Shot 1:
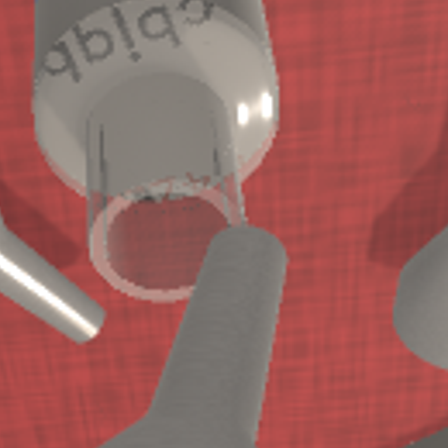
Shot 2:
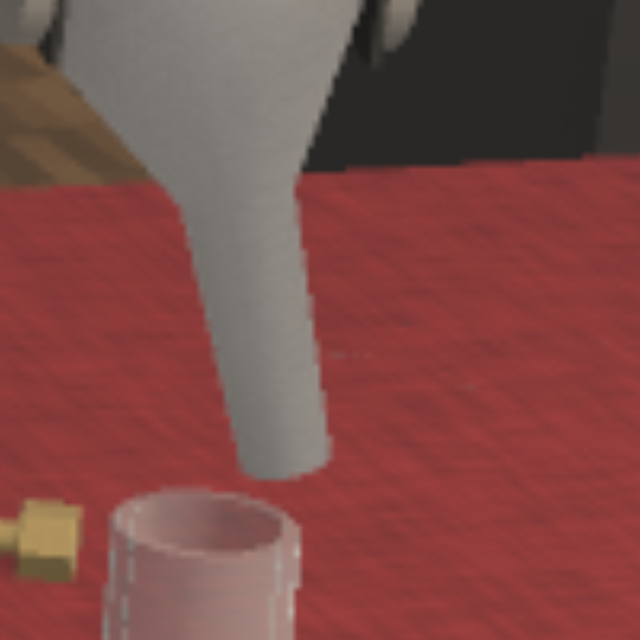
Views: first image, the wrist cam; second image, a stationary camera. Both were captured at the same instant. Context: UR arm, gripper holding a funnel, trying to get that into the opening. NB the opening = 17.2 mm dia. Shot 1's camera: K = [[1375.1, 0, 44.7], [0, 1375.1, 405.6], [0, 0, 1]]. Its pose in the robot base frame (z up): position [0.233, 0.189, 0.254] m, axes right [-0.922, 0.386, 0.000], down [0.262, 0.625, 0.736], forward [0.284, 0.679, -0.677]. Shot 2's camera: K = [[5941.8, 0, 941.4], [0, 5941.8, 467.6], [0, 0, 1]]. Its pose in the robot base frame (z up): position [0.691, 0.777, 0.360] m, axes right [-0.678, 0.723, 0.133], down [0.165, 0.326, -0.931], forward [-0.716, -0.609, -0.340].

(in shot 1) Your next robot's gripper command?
Tilt the funnel's tail end 15° right and 3° farther from the camera, pivoting on its tip. Shift the funnel 0.0101 m left. Then guide it straight in.
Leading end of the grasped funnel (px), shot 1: (247, 257)
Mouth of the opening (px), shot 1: (168, 243)
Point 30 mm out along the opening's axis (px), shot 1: (183, 407)
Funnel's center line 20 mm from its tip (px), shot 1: (218, 362)
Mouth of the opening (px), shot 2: (207, 524)
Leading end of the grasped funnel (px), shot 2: (285, 459)
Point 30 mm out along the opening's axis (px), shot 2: (232, 275)
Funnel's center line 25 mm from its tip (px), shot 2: (248, 261)
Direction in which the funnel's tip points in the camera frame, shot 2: [0.12, 0.89, 0.43]
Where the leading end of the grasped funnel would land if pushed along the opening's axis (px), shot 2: (280, 511)
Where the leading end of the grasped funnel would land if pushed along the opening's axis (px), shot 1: (242, 225)

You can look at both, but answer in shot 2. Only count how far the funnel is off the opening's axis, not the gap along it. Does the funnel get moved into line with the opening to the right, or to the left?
left
